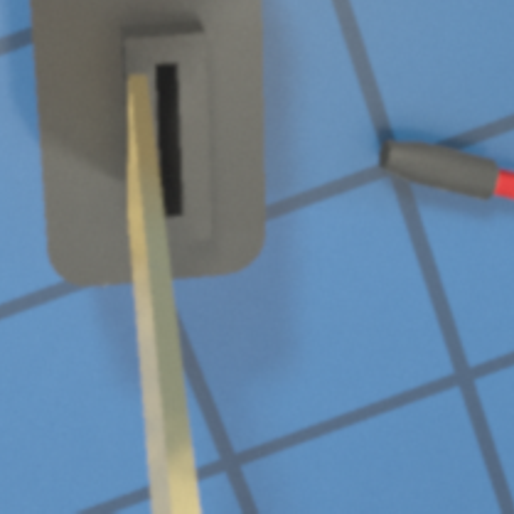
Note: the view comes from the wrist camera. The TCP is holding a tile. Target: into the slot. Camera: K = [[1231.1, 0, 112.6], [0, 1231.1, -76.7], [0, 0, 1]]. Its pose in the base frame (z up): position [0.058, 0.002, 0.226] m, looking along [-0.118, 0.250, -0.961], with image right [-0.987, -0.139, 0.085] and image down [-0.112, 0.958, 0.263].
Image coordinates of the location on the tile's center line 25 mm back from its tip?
[147, 250]
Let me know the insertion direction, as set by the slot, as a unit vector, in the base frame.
[0.00, 0.00, -1.00]
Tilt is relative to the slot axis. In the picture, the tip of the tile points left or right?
right
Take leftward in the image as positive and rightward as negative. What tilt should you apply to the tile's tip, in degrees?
5°
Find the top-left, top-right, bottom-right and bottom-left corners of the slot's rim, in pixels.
[154, 63], [178, 61], [183, 216], [160, 218]
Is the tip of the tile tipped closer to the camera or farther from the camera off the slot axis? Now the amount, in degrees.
8° closer
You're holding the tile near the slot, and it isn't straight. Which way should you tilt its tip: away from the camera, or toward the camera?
away
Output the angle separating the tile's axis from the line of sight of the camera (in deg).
34
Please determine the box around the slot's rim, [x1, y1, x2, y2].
[154, 61, 183, 218]
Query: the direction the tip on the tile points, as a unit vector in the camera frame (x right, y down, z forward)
[-0.04, -0.41, 0.91]
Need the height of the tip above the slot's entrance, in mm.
4.1
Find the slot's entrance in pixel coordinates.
[169, 141]
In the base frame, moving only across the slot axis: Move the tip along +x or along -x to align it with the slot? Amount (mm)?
5.7 mm -x
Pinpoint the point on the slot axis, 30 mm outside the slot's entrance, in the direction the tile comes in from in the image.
[197, 237]
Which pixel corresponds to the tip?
[137, 145]
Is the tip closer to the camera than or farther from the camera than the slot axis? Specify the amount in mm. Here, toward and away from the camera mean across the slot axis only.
2.7 mm closer
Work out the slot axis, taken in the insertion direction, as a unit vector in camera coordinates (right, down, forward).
[-0.08, -0.26, 0.96]
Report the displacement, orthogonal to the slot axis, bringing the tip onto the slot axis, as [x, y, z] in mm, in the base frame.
[-5.7, 0.6, 0.0]
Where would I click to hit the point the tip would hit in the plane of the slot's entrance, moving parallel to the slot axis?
[134, 134]
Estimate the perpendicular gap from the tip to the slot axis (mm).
5.8
